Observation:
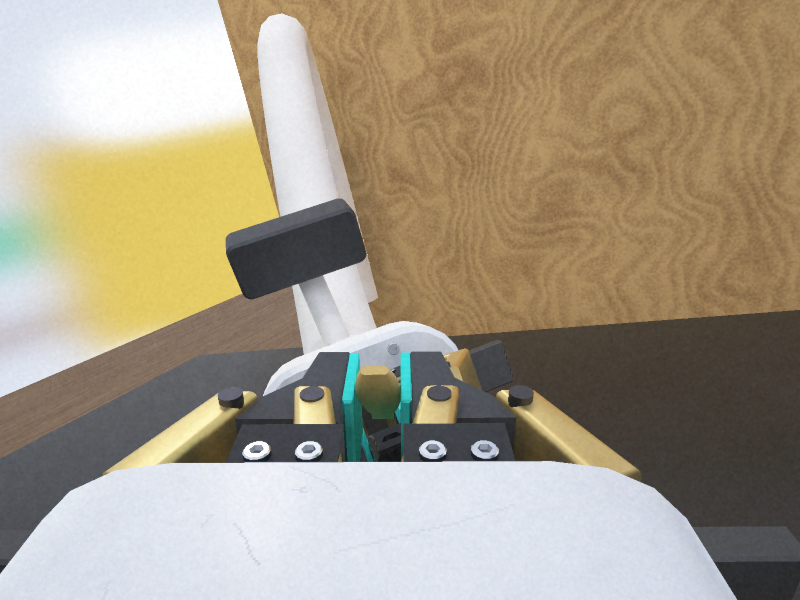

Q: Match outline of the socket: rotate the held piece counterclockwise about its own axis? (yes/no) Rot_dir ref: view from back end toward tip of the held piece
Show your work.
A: Across its tip, its midline runs from (372, 417) to (394, 416)
Matched to the socket, that would run from (373, 421) to (393, 413)
So it's rolled about 22° clockwise
So: yes
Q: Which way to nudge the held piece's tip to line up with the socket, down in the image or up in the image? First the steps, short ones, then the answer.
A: Tip at (383, 417), socket at (391, 436)
Gap along the axis ≈ 24.7 mm
Pushed straight in, it lands at (386, 439)
Its miss has a component of 2.9 px down in the image
Scale that way ≈ 3.61 px/mm
Offset = 2.9 / 3.61 = 0.8 mm
So: up
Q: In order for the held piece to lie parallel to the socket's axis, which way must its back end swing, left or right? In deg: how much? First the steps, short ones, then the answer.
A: Tip at (383, 417)
30 mm back along its center line: (375, 375)
If it were straight, that would be at (378, 377)
The difference has a component of 3.0 px left
At about 5.28 px/mm, that's 3.0 / 5.28 = 0.6 mm
Its back end leans asin(0.6 / 30) = 1° that way, so its tip points right
So: right, 1 degree
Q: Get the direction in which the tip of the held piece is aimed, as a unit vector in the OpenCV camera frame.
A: [0.02, 0.46, 0.89]
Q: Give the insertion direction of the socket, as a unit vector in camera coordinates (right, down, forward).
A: [0.01, 0.44, 0.90]
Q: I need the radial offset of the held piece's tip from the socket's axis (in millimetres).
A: 1.5 mm
